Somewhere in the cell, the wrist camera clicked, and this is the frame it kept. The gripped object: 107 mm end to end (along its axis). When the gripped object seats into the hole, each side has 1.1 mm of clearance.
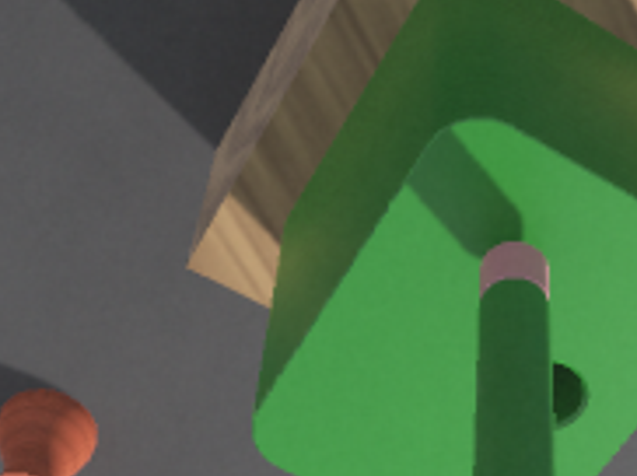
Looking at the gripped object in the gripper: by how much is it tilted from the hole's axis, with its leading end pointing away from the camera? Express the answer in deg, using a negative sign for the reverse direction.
-1

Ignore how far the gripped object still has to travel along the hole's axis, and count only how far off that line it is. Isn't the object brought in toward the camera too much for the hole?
Yes

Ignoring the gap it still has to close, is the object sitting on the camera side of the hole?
Yes
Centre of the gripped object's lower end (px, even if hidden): [514, 268]
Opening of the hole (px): [545, 396]
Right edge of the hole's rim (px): [583, 393]
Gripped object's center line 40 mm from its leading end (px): [514, 437]
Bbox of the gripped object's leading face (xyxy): [487, 244, 541, 291]
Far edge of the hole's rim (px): [547, 427]
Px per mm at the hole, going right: 6.4
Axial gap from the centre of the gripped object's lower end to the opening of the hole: 3 mm
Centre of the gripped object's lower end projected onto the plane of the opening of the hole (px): [513, 257]
